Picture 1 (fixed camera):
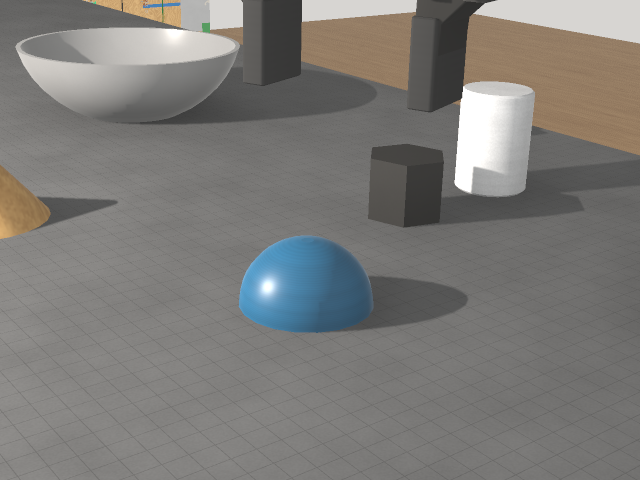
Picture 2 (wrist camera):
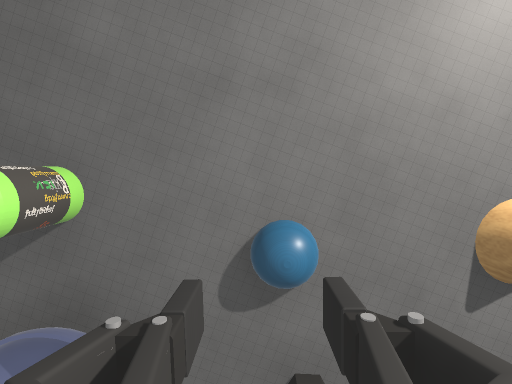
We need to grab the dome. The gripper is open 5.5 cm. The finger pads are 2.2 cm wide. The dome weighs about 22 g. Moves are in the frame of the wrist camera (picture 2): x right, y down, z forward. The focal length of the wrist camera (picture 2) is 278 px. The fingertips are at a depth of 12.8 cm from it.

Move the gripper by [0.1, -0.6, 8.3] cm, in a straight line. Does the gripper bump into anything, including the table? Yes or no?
Yes
